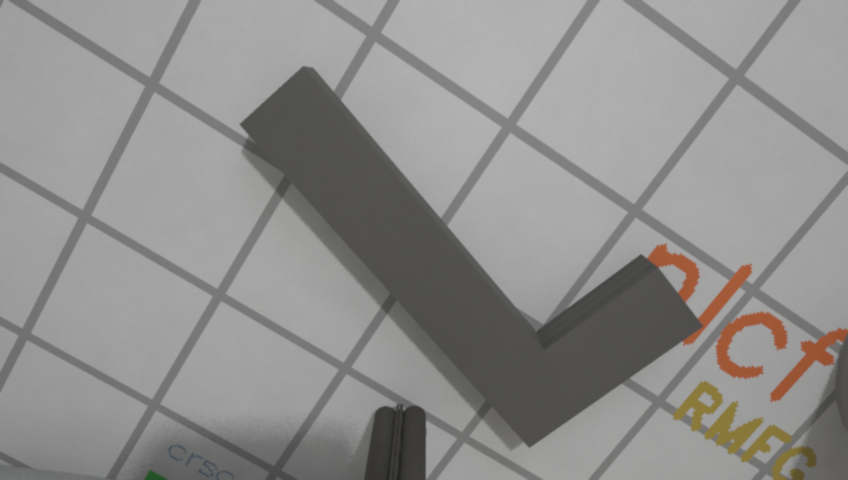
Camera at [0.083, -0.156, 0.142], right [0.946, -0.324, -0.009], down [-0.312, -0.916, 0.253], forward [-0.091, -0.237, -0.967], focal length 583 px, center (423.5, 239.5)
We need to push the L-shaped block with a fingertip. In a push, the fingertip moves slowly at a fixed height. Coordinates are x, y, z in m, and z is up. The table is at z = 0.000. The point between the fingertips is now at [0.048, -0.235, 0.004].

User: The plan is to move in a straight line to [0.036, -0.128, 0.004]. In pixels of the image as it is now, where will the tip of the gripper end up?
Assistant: [190, 36]

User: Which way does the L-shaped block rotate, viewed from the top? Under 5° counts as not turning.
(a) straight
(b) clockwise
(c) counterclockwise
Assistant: a
